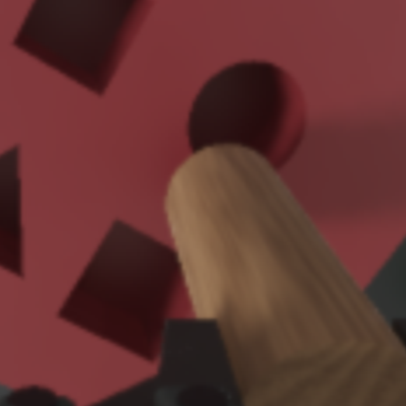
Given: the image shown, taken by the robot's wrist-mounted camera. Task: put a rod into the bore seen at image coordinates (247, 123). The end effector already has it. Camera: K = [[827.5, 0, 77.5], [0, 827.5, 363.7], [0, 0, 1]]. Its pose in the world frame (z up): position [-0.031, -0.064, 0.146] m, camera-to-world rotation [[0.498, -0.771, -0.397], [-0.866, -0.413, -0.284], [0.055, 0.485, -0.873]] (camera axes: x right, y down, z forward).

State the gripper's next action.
Tilt the rod's tail end 3° right, pivoting on its leading end. Move the rod 5.8 mm right and 11.3 mm up in the image. Then guide it straight in.
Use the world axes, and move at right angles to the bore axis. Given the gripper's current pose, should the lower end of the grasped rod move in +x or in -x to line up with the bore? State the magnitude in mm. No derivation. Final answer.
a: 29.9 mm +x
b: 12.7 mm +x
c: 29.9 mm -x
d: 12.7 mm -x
b
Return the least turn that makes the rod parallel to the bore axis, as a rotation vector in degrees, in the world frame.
[3, 2, 0]
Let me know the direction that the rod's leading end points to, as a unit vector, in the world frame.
[0.03, -0.05, -1.00]
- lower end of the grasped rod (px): (222, 200)
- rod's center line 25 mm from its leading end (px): (247, 251)
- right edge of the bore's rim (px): (306, 122)
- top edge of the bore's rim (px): (253, 60)
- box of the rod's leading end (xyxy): [166, 144, 279, 253]
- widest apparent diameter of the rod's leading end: 116 px
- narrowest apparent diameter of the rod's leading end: 105 px
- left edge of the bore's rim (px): (187, 124)
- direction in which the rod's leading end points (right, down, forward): [0.00, -0.49, 0.87]
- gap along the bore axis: 10.4 mm
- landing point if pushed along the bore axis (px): (211, 183)
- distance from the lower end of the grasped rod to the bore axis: 12.7 mm
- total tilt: 3°
